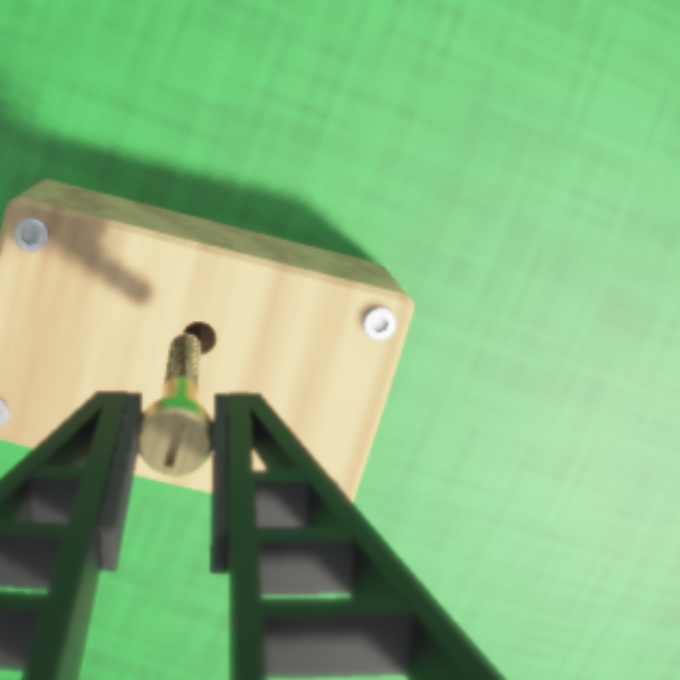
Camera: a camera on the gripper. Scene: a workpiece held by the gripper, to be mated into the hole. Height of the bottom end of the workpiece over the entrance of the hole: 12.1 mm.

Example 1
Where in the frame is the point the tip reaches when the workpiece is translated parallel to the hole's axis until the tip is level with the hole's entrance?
(187, 327)

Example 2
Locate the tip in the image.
(185, 347)

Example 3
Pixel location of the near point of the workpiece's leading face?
(186, 333)

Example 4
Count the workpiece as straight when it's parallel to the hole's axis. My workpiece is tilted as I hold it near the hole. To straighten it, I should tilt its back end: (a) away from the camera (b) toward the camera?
b

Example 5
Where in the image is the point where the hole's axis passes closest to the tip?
(197, 359)

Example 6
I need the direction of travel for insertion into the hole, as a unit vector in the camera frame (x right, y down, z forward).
[0.00, -0.13, 0.99]

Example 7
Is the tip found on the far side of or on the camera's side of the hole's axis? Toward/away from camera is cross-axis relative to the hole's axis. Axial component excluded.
camera's side

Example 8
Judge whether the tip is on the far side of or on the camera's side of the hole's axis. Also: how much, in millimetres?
1.7 mm to the camera's side

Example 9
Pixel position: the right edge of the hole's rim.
(216, 340)
